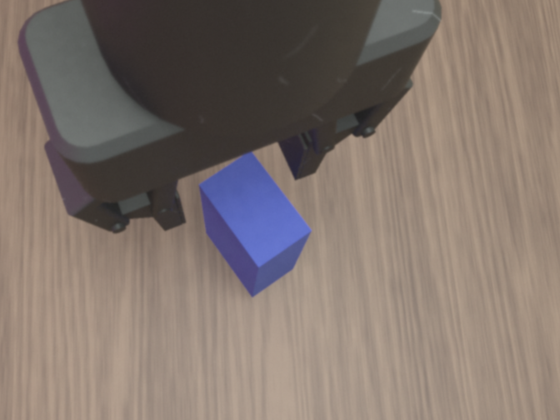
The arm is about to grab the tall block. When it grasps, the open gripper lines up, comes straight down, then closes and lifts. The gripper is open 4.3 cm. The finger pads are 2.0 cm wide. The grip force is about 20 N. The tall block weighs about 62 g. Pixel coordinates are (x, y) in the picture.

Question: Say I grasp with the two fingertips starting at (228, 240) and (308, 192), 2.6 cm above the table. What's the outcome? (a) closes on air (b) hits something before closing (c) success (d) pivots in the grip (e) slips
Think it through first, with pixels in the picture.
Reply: Way in: a finger hits the tall block at (214, 189).
Answer: b
